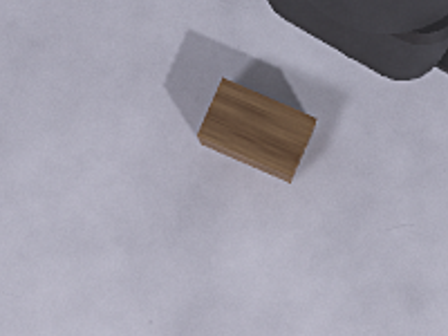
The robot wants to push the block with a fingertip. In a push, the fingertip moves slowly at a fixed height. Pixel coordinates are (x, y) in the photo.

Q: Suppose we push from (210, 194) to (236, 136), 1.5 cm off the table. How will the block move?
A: It slides, and turns clockwise by about 15° (seen from above).
